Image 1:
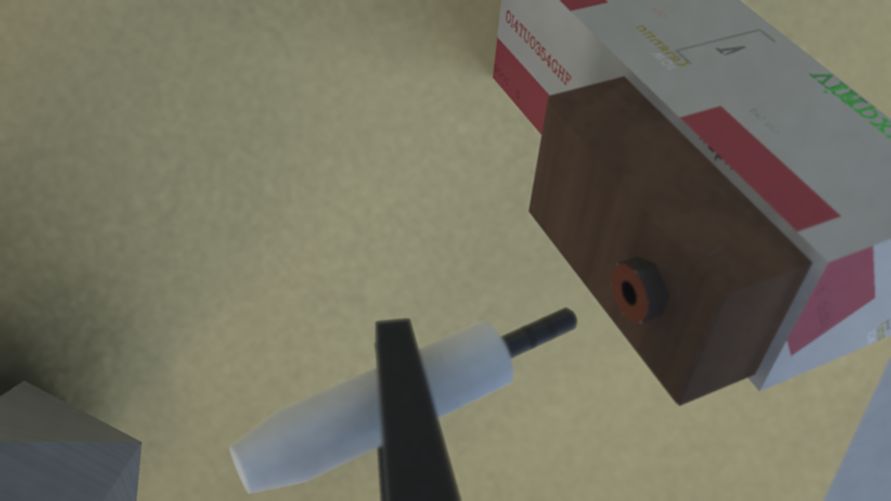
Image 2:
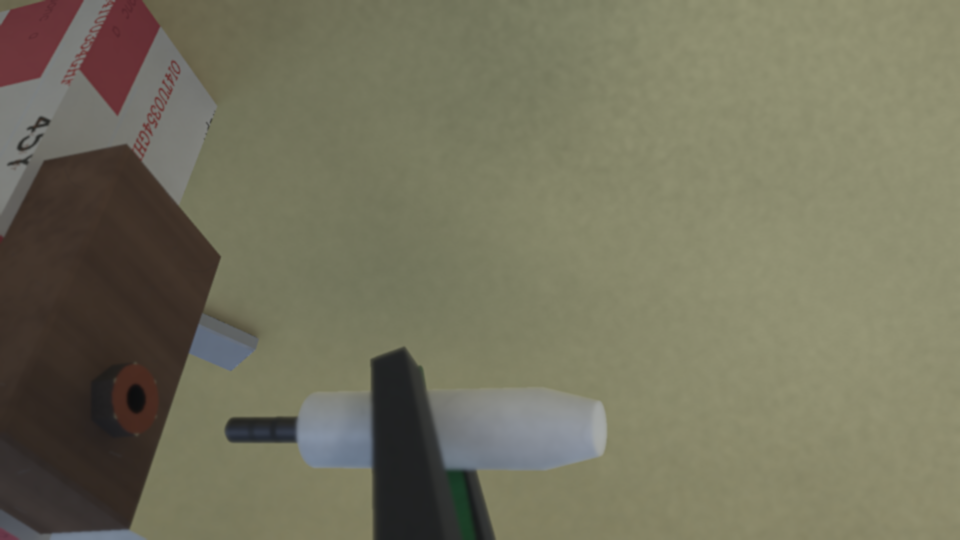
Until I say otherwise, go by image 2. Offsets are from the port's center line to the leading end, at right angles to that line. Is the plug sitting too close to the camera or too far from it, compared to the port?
Too far

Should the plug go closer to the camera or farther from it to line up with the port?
Closer

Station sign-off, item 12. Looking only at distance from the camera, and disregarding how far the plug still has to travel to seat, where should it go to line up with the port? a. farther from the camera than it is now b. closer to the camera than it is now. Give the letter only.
b

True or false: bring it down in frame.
False

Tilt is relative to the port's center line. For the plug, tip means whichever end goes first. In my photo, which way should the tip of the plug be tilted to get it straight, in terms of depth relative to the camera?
Toward the camera

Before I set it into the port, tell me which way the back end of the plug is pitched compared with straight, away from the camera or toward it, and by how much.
Toward the camera by 3°

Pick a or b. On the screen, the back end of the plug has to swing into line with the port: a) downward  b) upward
b

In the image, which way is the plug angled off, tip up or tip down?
Tip up
